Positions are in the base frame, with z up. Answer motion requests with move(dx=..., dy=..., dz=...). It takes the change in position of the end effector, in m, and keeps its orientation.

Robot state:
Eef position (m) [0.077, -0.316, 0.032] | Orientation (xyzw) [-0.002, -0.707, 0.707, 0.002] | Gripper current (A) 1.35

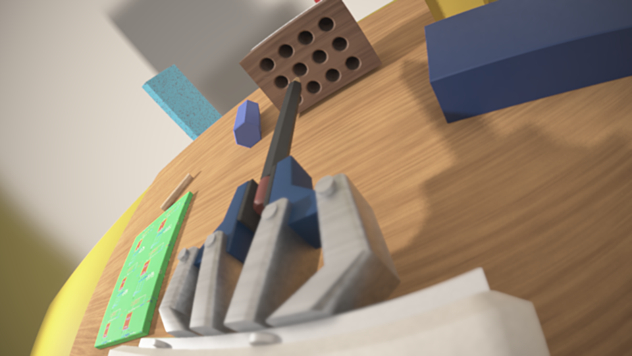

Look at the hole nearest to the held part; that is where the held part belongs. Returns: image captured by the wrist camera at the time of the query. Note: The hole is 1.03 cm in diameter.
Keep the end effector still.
move(dx=0.000, dy=0.000, dz=0.000)
